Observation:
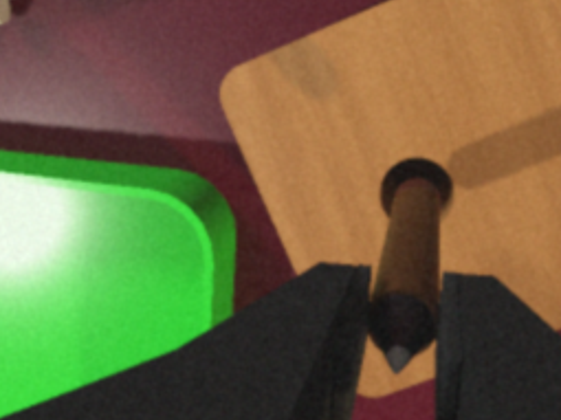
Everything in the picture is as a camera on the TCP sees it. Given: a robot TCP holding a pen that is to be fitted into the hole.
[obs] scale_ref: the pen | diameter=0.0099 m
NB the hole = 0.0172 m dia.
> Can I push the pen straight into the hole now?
Yes. It's lined up and straight, so guide it straight in.
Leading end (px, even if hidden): x=417, y=200
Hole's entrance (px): x=416, y=194
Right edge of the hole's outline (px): x=454, y=195
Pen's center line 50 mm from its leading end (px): x=409, y=267
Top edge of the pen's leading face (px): x=417, y=182
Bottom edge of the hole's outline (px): x=416, y=230
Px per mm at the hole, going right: 4.4
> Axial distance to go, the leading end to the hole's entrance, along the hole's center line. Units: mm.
Can't tell exactly when looking along the axis: about 0 to 18 mm. A look from the side would settle it.
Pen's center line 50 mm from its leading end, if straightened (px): x=411, y=265
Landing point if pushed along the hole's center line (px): x=418, y=187
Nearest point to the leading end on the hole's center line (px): x=415, y=207
